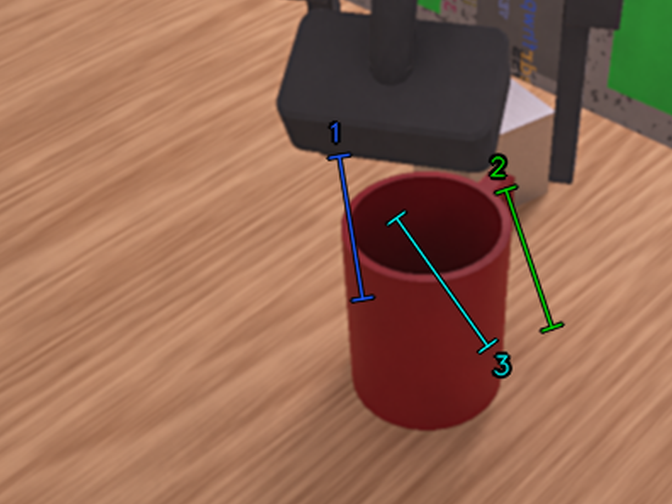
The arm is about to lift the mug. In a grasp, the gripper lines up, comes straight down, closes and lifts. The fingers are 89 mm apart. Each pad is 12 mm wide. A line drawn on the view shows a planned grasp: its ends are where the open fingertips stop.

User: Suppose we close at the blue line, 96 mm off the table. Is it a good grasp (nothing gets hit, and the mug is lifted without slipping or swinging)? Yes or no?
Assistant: No
